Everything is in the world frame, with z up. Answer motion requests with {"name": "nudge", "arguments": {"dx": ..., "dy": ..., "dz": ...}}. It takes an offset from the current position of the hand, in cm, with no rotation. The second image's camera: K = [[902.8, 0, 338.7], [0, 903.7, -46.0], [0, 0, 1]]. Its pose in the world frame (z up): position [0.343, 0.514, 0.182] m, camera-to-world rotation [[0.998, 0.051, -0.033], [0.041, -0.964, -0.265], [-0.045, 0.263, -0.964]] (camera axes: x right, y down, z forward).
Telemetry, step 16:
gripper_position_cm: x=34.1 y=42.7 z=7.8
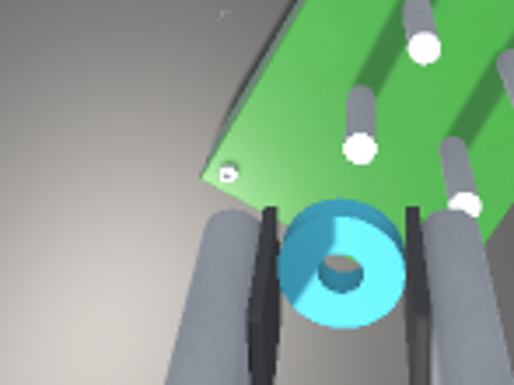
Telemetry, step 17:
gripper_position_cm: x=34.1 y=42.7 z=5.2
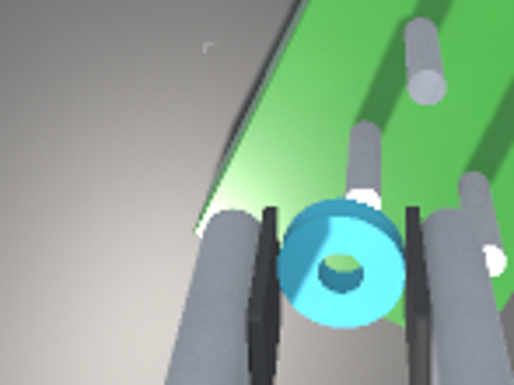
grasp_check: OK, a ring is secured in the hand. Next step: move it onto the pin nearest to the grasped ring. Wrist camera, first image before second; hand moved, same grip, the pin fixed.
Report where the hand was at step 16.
x=34.1 y=42.7 z=7.8
